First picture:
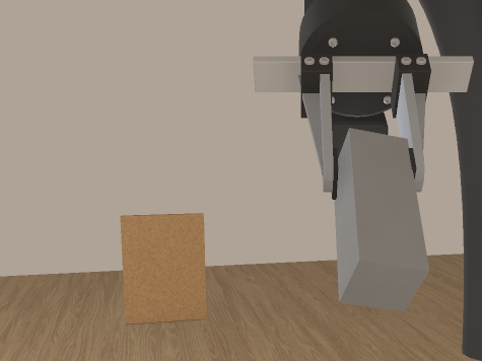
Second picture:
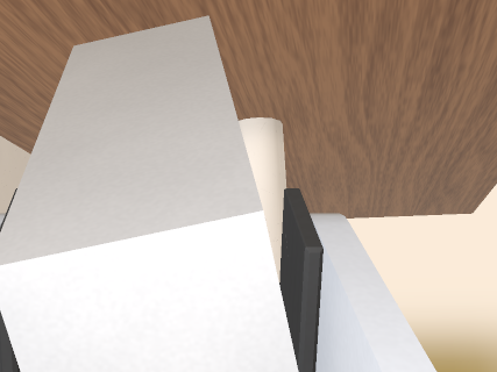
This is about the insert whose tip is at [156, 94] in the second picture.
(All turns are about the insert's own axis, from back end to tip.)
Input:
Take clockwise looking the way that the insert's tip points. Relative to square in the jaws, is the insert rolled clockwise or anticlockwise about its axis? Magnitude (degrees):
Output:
anticlockwise, 13°
